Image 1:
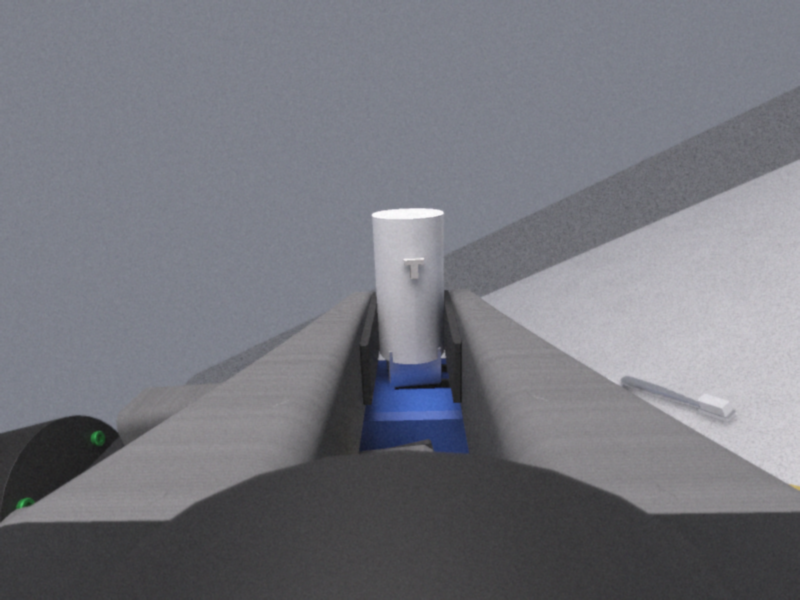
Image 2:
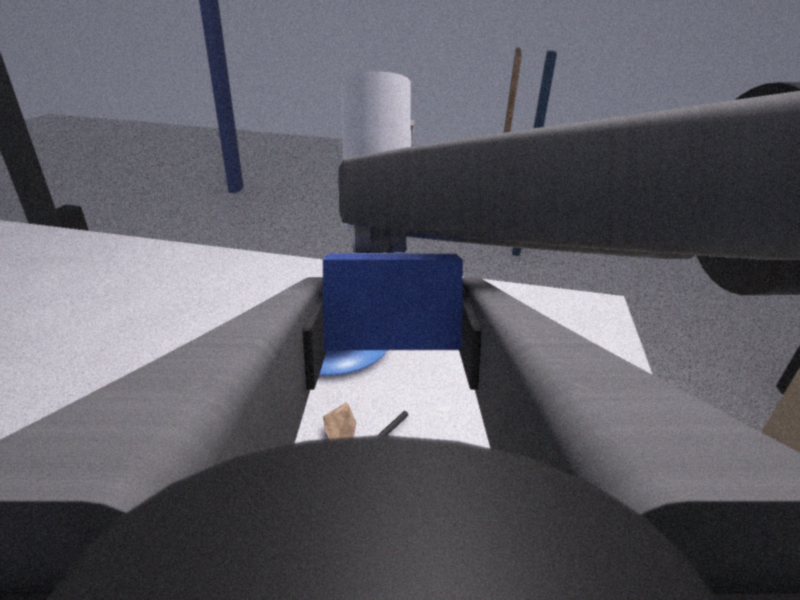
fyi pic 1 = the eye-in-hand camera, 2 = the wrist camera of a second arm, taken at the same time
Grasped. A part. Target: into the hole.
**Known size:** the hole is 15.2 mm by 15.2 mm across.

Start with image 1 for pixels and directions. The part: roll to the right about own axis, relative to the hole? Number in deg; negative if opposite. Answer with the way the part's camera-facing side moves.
8
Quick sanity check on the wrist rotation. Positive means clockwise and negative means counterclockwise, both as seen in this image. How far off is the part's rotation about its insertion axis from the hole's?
-8°
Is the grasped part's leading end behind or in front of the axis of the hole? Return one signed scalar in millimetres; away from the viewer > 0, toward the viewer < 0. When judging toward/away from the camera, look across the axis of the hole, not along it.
0.4
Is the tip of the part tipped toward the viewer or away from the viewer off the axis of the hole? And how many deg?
toward, 1 degree
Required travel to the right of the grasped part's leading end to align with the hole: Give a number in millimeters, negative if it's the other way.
2.8
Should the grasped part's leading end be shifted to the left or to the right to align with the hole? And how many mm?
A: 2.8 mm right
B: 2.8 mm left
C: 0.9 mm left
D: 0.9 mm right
A
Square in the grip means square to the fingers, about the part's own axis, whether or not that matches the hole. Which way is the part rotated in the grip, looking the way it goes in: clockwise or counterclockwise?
counterclockwise
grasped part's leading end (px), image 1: (412, 375)
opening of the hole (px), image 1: (422, 376)
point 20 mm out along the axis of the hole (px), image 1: (420, 312)
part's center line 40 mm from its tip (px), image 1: (408, 241)
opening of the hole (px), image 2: (380, 253)
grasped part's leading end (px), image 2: (378, 252)
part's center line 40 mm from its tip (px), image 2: (376, 111)
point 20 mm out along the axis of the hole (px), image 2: (380, 184)
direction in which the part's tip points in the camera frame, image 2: [0.01, 1.00, 0.09]
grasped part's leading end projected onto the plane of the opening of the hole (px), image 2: (378, 253)
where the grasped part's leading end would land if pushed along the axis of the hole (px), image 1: (412, 375)
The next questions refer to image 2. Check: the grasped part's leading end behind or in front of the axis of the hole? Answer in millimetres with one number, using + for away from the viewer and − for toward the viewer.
-2.8
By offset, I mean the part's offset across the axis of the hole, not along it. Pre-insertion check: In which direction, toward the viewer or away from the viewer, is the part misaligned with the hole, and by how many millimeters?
Toward the viewer, 2.8 mm
